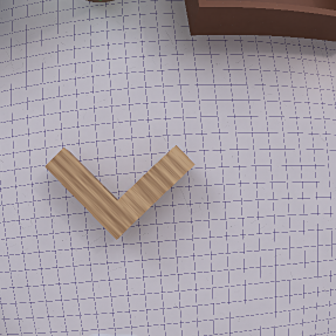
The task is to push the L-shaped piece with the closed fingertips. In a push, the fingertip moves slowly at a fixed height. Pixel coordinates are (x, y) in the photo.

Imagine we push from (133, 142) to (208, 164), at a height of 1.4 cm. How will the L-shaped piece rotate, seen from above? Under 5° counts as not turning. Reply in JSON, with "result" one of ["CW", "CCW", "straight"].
{"result": "CW"}
